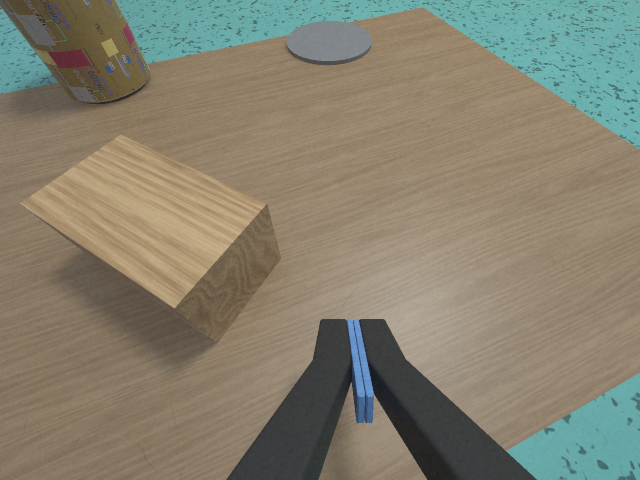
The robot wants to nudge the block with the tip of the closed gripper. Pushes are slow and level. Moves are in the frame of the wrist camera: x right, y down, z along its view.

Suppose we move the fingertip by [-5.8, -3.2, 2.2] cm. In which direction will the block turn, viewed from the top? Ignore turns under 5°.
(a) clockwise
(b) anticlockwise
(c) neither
c

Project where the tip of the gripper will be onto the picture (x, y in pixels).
[217, 242]

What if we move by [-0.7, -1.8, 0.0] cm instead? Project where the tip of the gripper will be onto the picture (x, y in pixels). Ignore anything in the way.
[332, 282]

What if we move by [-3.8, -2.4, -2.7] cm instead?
[226, 274]
